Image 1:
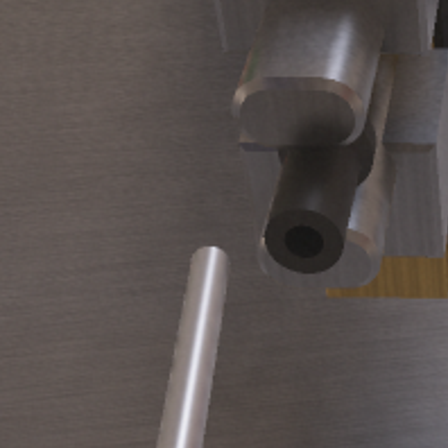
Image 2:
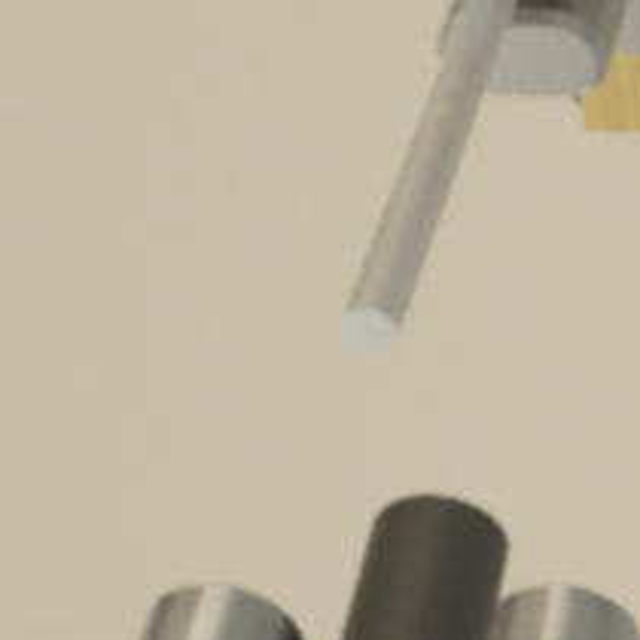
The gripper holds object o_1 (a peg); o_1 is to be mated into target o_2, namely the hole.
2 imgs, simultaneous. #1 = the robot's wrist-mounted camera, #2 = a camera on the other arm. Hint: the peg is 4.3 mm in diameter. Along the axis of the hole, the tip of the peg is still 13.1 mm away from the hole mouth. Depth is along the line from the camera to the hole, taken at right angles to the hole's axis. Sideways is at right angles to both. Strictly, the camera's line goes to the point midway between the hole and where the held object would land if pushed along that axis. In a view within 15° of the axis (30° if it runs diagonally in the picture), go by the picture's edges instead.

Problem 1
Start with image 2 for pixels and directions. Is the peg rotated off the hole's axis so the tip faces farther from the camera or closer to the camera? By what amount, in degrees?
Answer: closer, 5 degrees
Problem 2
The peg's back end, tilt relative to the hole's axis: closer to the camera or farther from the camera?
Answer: farther
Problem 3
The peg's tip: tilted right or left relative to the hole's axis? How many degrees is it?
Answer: left, 2 degrees
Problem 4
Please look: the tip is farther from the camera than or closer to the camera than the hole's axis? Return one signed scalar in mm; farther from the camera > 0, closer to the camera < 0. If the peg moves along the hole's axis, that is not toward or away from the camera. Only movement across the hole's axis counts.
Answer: -5.2
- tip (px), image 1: (210, 262)
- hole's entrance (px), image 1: (303, 241)
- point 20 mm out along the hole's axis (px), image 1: (279, 342)
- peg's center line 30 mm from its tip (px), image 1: (181, 436)
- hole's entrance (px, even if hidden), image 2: (440, 540)
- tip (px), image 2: (368, 332)
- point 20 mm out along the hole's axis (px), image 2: (488, 347)
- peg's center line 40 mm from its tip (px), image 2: (472, 53)
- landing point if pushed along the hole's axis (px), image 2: (328, 462)
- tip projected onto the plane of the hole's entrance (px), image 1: (231, 199)
